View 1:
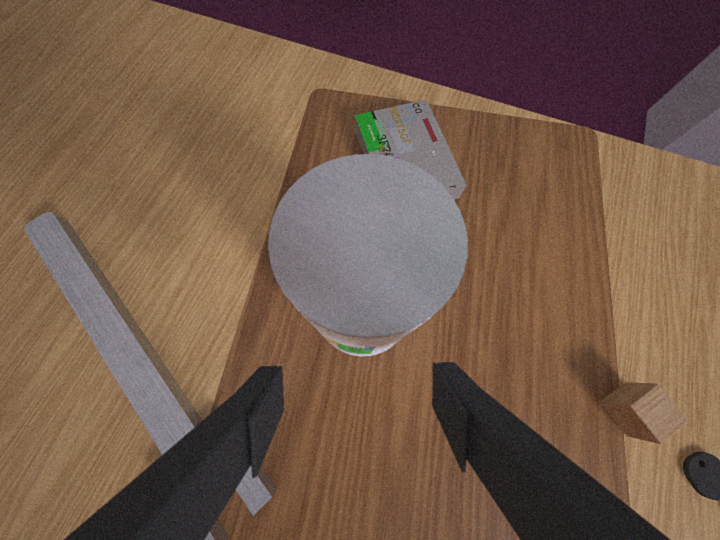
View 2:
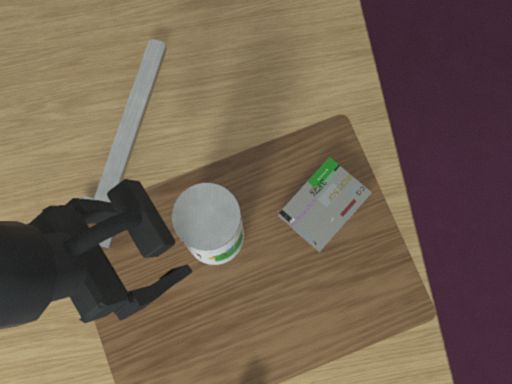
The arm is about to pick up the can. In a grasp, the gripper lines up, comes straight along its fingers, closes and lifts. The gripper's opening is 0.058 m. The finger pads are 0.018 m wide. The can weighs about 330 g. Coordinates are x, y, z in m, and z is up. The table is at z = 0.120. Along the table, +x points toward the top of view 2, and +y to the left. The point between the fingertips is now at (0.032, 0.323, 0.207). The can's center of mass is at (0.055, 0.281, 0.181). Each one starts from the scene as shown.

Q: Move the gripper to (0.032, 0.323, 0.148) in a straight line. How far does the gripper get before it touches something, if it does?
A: All the way

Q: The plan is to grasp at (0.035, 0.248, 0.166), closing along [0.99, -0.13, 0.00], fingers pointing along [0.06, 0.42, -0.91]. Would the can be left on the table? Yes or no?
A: Yes

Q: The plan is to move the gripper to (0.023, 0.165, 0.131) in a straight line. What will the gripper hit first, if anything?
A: The can
